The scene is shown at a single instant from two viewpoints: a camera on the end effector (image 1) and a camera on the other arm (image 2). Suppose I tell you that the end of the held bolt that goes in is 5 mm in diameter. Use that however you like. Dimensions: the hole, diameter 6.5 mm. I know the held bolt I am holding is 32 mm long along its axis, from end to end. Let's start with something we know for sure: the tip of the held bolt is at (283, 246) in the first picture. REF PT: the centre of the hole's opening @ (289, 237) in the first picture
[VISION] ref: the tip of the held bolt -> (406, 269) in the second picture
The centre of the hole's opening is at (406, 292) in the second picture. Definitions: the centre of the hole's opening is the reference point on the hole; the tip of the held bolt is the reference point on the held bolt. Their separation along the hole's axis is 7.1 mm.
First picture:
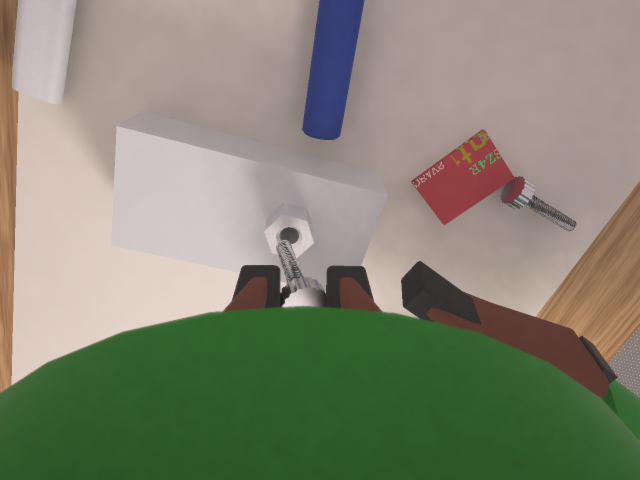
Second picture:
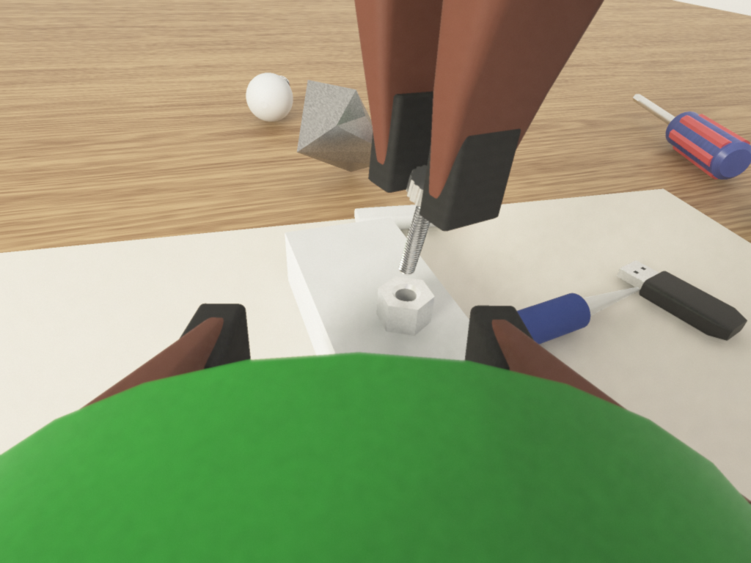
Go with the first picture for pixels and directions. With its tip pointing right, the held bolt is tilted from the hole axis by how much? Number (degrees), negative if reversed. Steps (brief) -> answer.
Tip at (283, 246)
30 mm back along its center line: (303, 302)
If it were straight, that would be at (277, 304)
The difference has a component of 25.8 px right
At about 3.95 px/mm, that's 25.8 / 3.95 = 6.5 mm
Its tail end leans asin(6.5 / 30) = 13° that way, so its tip points left
Answer: -13
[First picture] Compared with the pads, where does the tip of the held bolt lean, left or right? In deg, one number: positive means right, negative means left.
-13
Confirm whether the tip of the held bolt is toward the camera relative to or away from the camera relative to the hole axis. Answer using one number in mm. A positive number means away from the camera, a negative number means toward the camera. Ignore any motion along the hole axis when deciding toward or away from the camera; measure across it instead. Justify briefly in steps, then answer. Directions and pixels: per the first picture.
The first picture: tip at (283, 246), hole at (289, 237)
The second picture: tip at (406, 269), hole at (406, 292)
Let g be the gap along the axis, d the offset away from the first picture's camera, and s the offset to the right in the first picture
s ≈ -1.6 mm
In the first picture it looks 3.0 mm out along the axis: 0.47 g + 0.88 d + 0.01 s = 3.0
In the second picture it looks 6.6 mm out along the axis: 0.79 g - 0.35 d - 0.5 s = 6.6
Solving: g = 7.2 mm, d = -0.4 mm
Answer: -0.4
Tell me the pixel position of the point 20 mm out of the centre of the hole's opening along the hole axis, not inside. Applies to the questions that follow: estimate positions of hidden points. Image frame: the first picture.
(286, 269)
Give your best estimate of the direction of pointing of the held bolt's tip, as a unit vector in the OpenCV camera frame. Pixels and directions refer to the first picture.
[-0.24, -0.47, 0.85]
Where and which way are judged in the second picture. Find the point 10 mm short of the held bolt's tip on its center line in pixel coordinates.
(414, 244)
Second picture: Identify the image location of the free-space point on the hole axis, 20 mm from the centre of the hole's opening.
(412, 234)
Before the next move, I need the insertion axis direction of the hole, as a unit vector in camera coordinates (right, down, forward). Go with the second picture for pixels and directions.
[-0.05, 0.80, 0.60]
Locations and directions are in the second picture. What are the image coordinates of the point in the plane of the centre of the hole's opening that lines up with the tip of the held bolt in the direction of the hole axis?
(404, 289)
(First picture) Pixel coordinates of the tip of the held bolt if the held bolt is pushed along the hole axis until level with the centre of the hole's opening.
(284, 235)
